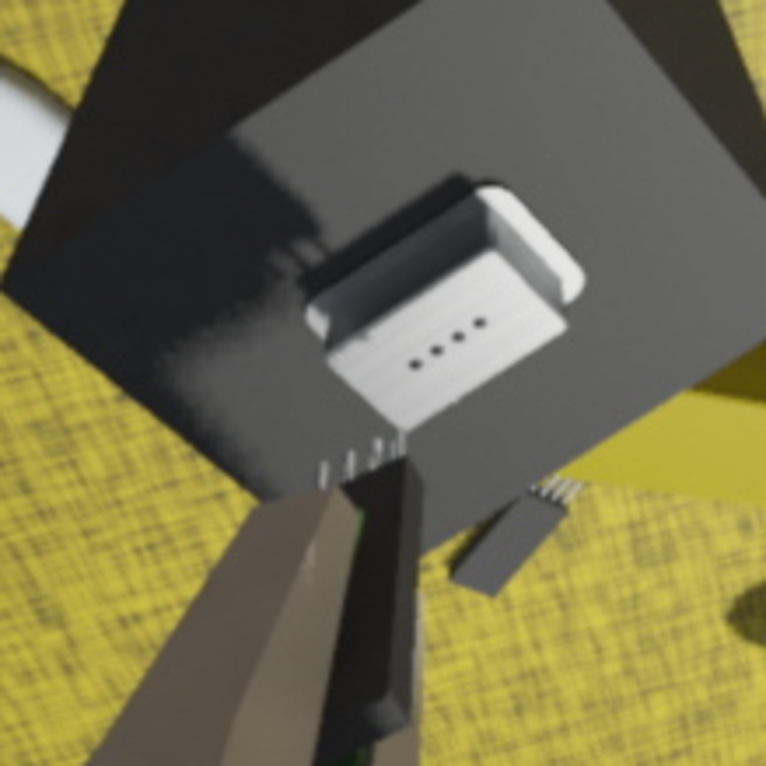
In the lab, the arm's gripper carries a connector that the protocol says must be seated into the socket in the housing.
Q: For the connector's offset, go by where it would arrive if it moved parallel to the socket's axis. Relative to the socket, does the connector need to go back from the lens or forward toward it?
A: Forward toward the lens, 4 mm.

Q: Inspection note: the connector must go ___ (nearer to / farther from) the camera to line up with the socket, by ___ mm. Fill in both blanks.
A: Nearer to, 4 mm

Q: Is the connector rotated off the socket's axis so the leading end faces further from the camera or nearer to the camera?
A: further

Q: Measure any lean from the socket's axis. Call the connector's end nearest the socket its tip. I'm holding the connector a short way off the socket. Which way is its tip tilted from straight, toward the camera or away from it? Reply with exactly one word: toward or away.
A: away

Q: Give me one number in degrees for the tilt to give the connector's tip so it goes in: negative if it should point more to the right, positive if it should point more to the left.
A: +2°

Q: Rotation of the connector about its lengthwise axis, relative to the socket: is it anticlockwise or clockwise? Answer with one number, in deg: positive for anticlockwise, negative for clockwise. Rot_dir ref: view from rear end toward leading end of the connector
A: -12

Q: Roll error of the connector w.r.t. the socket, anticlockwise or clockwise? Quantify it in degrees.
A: 12° clockwise
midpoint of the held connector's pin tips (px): [362, 449]
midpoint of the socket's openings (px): [447, 343]
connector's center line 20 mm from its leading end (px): [341, 611]
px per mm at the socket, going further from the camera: 8.2
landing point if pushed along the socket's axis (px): [366, 382]
